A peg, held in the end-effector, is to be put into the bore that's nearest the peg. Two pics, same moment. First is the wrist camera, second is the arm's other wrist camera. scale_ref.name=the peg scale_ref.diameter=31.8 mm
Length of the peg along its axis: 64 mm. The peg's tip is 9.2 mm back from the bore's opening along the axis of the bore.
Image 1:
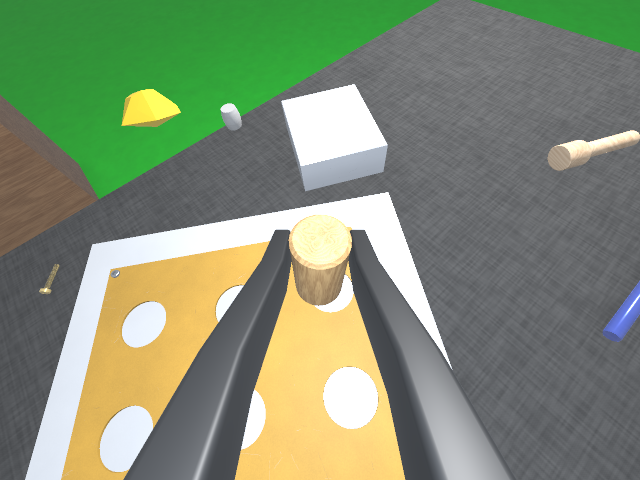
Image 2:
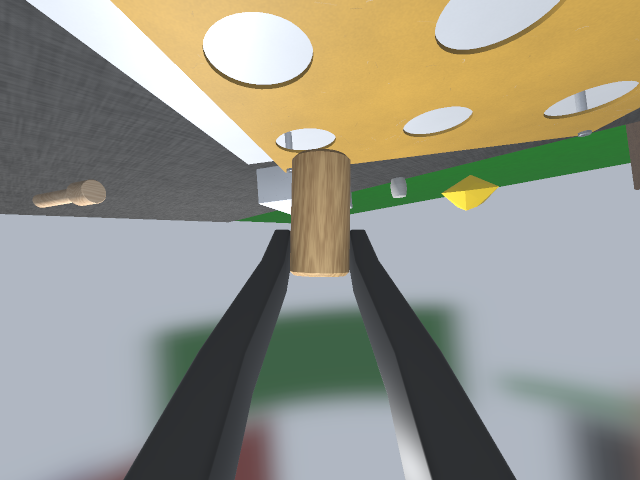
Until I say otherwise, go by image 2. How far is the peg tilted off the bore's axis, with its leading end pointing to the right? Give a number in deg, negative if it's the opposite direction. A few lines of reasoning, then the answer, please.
Leading end at [321, 158]
50 mm back along its center line: [319, 249]
If it were straight, that would be at [328, 249]
The difference has a component of 8.7 px to the left
At about 1.86 px/mm, that's 8.7 / 1.86 = 4.7 mm
Its back end leans asin(4.7 / 50) = 5° that way, so its leading end points to the right
Answer: 5
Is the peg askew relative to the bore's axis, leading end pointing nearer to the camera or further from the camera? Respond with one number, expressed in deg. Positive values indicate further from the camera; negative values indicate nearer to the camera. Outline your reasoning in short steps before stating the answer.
If it were straight, the peg would be seen about 71° from end-on
It's seen about 71° from end-on
Its back end leans 71 - 71 = 0°
Answer: 0
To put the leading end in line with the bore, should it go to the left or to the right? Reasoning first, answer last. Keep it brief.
Leading end at [321, 158], bore at [305, 142]
Gap along the axis ≈ 9.2 mm
Pushed straight in, it lands at [320, 141]
Its miss has a component of 14.2 px to the right
Scale that way ≈ 1.83 px/mm
Offset = 14.2 / 1.83 = 7.8 mm
Answer: Left
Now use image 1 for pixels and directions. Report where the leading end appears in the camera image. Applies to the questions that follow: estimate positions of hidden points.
[318, 284]
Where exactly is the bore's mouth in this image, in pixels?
[330, 289]
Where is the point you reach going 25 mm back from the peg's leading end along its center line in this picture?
[319, 269]
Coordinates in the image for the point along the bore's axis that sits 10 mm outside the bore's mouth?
[330, 284]
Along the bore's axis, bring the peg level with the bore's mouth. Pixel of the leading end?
[319, 288]
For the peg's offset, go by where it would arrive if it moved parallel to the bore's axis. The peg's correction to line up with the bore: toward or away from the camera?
Toward
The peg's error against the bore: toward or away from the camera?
Away
